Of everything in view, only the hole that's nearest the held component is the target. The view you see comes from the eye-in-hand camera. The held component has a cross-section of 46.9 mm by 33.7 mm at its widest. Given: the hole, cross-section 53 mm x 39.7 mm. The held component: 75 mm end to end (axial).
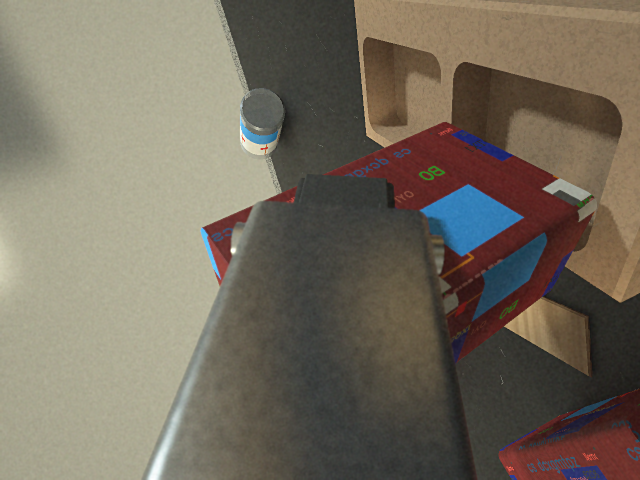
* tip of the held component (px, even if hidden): (493, 204)
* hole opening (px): (512, 151)
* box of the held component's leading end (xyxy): [426, 120, 600, 293]
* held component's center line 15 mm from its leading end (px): (456, 226)
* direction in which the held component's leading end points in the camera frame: [0.83, -0.42, 0.38]
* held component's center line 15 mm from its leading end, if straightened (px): (448, 222)
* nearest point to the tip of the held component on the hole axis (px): (490, 159)
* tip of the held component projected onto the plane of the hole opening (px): (514, 196)
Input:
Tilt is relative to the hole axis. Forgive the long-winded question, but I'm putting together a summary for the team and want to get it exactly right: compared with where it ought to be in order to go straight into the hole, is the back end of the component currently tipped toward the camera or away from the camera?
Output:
Toward
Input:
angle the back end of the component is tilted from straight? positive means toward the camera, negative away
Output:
+9°
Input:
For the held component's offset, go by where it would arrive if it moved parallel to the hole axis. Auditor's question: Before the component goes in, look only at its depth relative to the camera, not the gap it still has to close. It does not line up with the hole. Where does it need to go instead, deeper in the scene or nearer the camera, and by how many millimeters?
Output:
Nearer the camera, 6 mm
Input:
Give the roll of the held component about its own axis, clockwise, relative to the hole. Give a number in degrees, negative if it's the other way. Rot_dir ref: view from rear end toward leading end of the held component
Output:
9
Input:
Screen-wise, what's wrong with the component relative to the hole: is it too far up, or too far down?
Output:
It's too far down on the screen.
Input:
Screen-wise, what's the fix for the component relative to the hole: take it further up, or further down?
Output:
Take it further up on the screen.
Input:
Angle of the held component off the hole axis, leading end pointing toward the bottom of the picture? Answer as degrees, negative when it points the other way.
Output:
-6
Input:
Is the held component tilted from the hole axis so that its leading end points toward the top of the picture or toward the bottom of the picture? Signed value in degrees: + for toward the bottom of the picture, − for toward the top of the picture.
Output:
-6
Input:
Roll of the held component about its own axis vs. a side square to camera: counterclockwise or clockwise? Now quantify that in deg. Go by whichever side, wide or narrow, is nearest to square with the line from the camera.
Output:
counterclockwise, 33°
